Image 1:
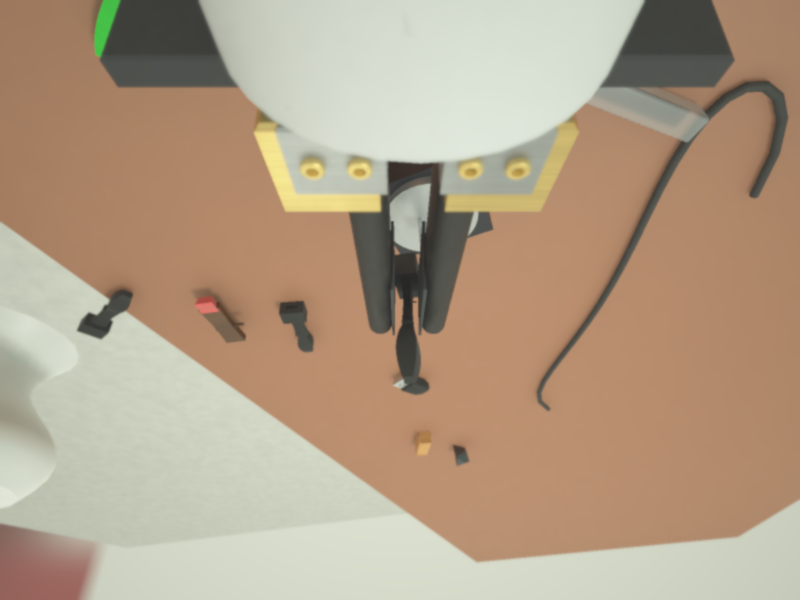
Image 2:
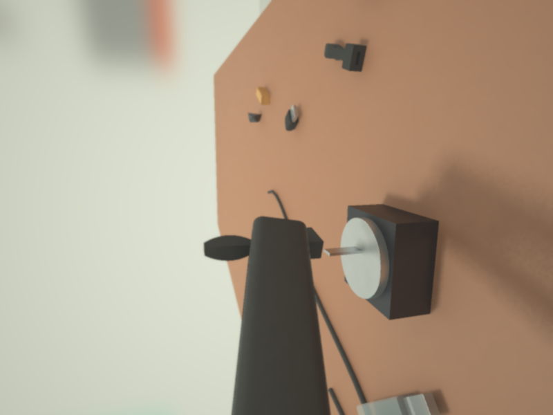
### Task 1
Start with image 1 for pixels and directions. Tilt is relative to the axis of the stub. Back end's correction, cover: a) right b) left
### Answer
a
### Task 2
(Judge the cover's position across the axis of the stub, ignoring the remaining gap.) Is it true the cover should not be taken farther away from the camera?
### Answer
No
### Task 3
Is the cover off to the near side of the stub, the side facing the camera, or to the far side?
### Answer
near
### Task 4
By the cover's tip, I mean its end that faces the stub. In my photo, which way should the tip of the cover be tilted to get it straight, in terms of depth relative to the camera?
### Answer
Toward the camera
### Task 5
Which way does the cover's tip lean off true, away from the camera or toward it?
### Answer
Away
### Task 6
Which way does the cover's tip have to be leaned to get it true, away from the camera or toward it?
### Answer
Toward
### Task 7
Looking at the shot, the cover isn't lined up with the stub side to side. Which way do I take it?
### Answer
Right
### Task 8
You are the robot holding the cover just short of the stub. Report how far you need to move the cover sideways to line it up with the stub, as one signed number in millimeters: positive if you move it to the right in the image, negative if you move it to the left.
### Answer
+8 mm
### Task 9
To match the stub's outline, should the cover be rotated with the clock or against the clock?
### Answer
against
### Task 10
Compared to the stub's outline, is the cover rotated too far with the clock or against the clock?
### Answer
with
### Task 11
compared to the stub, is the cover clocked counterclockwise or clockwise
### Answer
clockwise
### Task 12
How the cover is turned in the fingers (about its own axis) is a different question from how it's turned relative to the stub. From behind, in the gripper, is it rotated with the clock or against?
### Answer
against
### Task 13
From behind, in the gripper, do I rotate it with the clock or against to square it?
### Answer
with
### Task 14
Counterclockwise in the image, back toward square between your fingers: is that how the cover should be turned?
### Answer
No
